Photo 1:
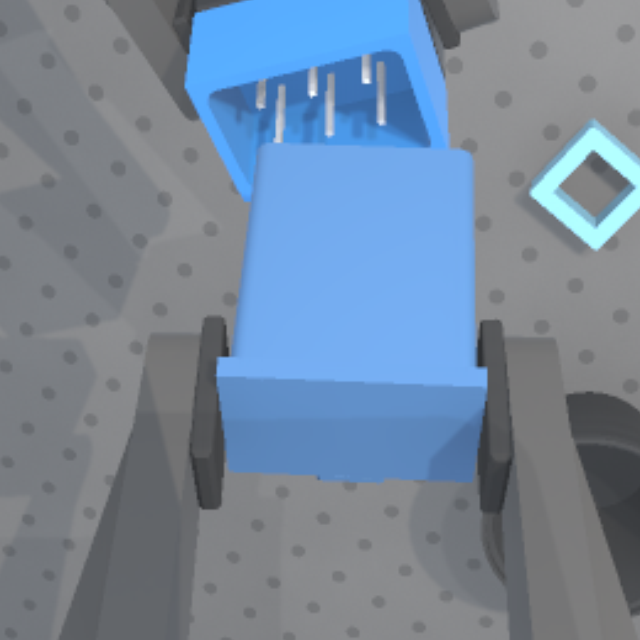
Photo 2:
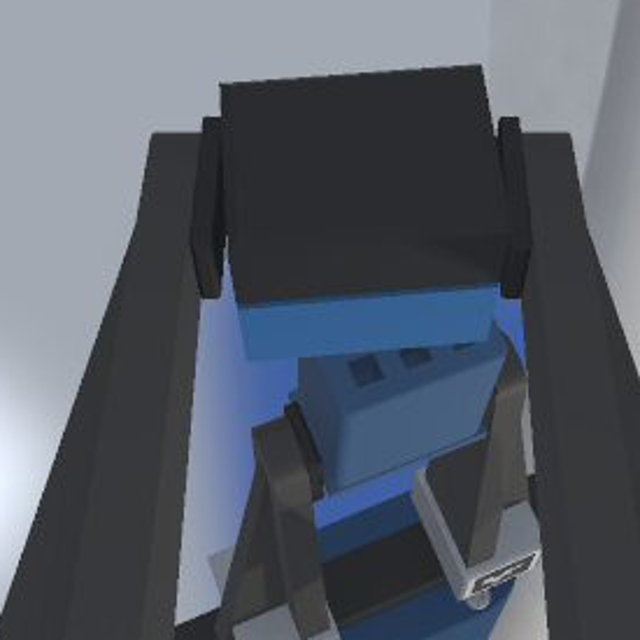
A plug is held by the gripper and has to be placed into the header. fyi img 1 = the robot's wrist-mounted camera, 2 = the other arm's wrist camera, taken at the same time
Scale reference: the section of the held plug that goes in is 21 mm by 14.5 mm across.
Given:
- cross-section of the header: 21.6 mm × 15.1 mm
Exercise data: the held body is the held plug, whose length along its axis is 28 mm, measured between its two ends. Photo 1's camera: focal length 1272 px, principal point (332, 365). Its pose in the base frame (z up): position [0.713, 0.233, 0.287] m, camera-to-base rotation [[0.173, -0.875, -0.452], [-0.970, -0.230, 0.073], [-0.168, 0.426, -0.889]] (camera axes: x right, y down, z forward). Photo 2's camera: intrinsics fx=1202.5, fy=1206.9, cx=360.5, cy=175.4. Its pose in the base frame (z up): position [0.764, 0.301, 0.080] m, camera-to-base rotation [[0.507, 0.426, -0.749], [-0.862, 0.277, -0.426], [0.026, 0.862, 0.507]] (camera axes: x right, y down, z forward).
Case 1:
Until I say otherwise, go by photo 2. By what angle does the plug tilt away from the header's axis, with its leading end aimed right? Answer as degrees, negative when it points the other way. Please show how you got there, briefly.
Leading end at (403, 329)
20 mm back along its center line: (390, 394)
If it were straight, that would be at (397, 393)
The difference has a component of 6.3 px left
At about 7.75 px/mm, that's 6.3 / 7.75 = 0.8 mm
Its tail end leans asin(0.8 / 20) = 2° that way, so its leading end points right
Answer: 2

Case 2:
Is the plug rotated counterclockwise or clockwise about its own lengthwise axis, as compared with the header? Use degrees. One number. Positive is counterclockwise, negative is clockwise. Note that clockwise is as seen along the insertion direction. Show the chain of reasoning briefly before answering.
Across its leading end, its midline runs from (318, 361) to (485, 299)
Matched to the header, that would run from (312, 335) to (493, 323)
So it's rolled about 17° clockwise
Answer: -17

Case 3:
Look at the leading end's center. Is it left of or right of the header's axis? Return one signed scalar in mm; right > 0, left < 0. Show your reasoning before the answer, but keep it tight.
Leading end at (403, 329), header at (358, 272)
Gap along the axis ≈ 13.6 mm
Pushed straight in, it lands at (408, 276)
Its miss has a component of 50.0 px right
Scale that way ≈ 9.49 px/mm
Offset = 50.0 / 9.49 = 5.3 mm
Answer: 5.3
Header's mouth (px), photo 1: (320, 123)
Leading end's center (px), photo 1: (364, 196)
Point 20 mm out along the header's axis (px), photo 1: (316, 260)
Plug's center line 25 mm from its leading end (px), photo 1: (352, 399)
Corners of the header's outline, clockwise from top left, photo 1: (202, 93), (398, 46), (434, 151), (251, 191)
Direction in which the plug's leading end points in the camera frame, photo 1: [0.06, -0.80, 0.60]
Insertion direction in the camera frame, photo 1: [0.02, -0.79, 0.61]
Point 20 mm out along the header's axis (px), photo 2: (357, 348)
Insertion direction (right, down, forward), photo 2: [0.01, -0.52, -0.85]
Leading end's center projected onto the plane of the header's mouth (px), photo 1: (364, 106)

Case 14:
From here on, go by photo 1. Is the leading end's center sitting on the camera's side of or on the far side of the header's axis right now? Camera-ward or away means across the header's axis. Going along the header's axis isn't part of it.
Camera's side

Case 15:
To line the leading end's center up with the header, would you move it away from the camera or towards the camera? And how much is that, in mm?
Away, 2.5 mm
